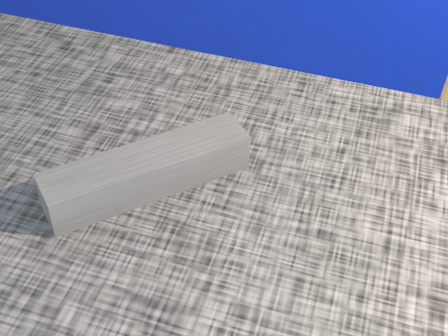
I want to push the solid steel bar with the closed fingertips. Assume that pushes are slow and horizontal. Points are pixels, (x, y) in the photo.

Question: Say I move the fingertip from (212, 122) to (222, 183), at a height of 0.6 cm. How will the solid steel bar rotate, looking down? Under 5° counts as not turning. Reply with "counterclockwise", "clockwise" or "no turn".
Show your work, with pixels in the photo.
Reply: In the photo, it goes mostly down.
The center of mass is at (147, 170). Projected to the push's height, it's at (148, 179).
The push's line passes right of the center of mass.
Pushing down, right of the center of mass, turns it clockwise.
Answer: clockwise
